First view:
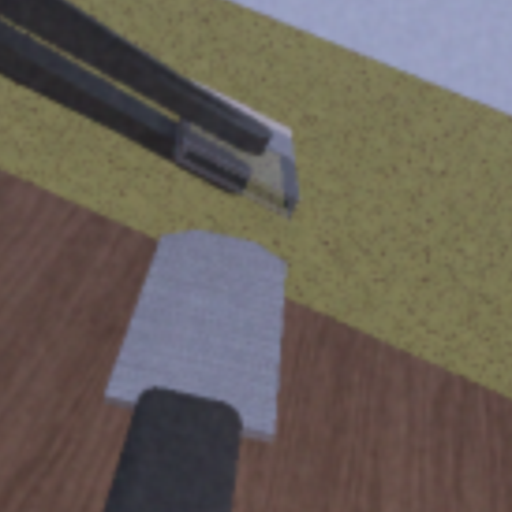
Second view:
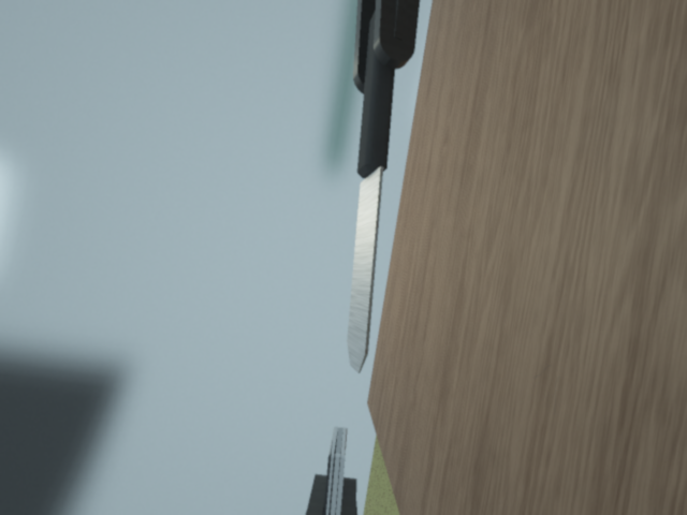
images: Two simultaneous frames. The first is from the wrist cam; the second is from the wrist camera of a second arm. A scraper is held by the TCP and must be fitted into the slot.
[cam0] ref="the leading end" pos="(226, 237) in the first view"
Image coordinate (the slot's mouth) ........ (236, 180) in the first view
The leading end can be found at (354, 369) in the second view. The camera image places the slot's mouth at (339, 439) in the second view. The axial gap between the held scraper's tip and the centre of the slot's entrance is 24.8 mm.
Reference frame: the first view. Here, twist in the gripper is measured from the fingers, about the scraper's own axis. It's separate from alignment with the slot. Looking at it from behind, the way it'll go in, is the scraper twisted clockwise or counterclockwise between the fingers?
clockwise

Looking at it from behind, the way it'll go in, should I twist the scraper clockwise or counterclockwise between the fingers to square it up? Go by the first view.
counterclockwise

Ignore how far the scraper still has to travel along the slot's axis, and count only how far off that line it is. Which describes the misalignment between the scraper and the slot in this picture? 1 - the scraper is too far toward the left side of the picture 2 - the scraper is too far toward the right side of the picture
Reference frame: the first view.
1

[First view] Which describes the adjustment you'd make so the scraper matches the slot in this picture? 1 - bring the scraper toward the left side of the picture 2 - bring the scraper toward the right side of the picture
2

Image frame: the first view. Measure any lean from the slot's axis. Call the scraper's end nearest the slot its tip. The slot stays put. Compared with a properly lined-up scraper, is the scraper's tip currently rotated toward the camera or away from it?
The tip is rotated 2° away from the camera.

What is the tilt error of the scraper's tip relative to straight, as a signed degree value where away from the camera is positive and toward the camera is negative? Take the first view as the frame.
+2°

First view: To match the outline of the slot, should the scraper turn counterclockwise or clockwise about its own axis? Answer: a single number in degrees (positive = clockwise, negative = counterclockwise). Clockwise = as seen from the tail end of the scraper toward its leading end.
17

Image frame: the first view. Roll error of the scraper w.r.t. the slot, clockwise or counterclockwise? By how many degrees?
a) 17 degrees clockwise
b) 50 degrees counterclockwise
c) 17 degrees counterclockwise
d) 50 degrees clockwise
c

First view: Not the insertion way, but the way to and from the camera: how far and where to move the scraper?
3.0 mm closer to the camera
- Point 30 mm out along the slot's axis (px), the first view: (235, 232)
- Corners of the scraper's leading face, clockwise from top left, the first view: (197, 229), (255, 242), (254, 245), (197, 232)
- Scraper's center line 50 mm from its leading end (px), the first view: (202, 349)
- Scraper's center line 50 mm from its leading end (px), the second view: (366, 232)
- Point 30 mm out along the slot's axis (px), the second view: (346, 353)
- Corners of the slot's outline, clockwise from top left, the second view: (337, 427), (343, 428), (340, 453), (333, 453)
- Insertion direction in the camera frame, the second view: [-0.09, 0.99, -0.13]
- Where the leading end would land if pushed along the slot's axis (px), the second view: (348, 441)
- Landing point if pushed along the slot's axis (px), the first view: (227, 193)

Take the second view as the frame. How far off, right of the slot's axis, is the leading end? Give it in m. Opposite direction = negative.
0.0035
